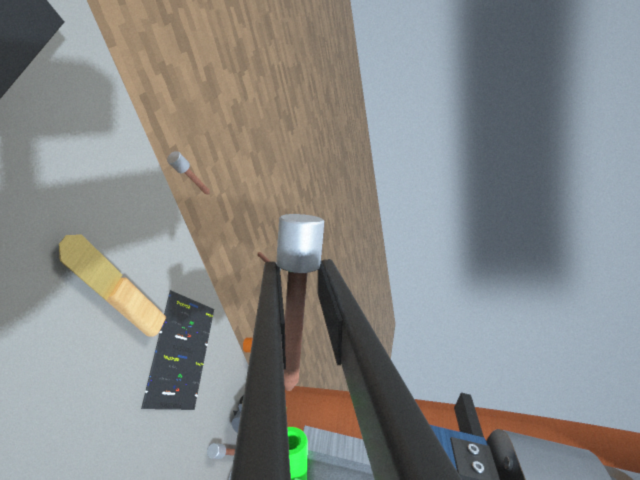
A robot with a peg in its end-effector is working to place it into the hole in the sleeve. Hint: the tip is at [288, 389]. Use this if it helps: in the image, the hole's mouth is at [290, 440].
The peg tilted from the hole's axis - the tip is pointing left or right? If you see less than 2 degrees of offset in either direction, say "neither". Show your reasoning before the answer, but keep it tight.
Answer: Tip at [288, 389]
50 mm back along its center line: [299, 255]
If it were straight, that would be at [286, 264]
The difference has a component of 12.7 px right
At about 3.16 px/mm, that's 12.7 / 3.16 = 4.0 mm
Its tail end leans asin(4.0 / 50) = 5° that way, so its tip points left
=> left
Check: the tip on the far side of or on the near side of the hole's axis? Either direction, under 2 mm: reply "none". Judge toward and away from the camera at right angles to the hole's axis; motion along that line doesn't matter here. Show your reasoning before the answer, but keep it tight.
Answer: Tip at [288, 389], hole at [290, 440]
Gap along the axis ≈ 19.3 mm
Pushed straight in, it lands at [289, 428]
Its miss has a component of 12.1 px to the far side
Scale that way ≈ 2.27 px/mm
Offset = 12.1 / 2.27 = 5.3 mm
=> far side
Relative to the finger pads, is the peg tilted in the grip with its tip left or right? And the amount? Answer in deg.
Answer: left, 5 degrees
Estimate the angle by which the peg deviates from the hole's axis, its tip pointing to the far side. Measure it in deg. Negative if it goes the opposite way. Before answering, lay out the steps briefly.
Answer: If it were straight, the peg would be seen about 46° from end-on
It's seen about 55° from end-on
Its tail end leans 55 - 46 = 9° to the far side, so its tip points to the near side
=> -9
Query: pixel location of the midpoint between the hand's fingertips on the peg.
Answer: [298, 276]
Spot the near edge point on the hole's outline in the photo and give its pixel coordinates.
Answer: [290, 448]
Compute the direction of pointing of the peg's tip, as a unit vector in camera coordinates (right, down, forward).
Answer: [-0.09, 0.97, 0.25]
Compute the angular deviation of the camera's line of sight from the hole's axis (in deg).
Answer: 40 degrees
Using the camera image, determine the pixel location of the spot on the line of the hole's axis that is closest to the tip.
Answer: [289, 400]
